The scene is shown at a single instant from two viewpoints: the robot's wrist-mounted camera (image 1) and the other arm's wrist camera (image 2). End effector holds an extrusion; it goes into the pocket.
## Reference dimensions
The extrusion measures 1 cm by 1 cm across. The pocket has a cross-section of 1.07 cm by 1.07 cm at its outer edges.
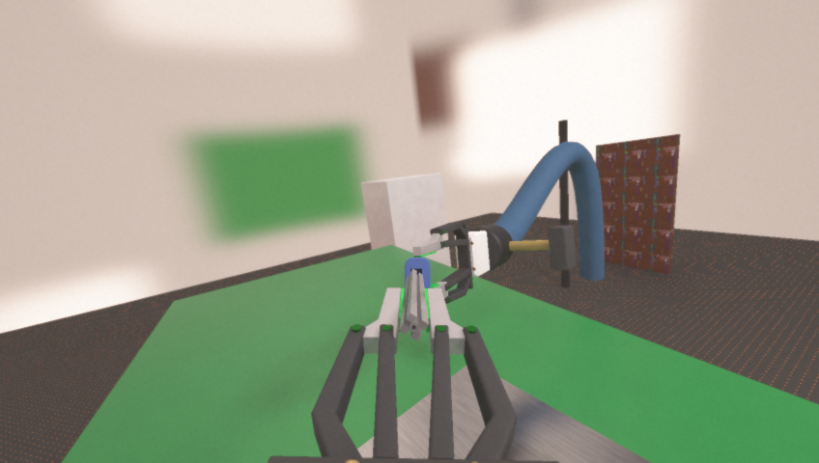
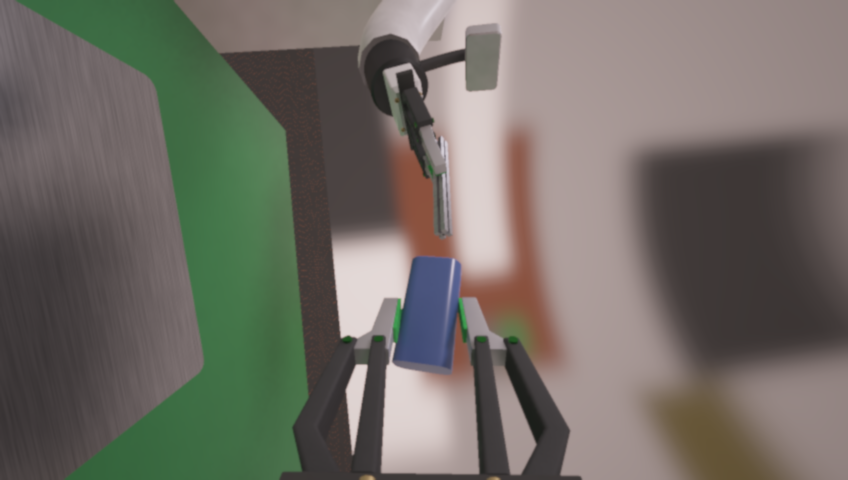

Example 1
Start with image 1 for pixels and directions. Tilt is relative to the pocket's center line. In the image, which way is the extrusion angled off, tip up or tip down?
Tip up
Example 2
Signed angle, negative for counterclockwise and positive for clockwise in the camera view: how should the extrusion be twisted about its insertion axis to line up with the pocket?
-32°
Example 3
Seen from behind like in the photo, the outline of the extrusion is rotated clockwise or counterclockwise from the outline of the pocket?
clockwise
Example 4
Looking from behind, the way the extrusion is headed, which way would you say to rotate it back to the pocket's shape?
Counterclockwise.
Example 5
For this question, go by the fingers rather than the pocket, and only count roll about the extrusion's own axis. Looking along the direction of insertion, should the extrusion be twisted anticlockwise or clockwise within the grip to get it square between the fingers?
anticlockwise
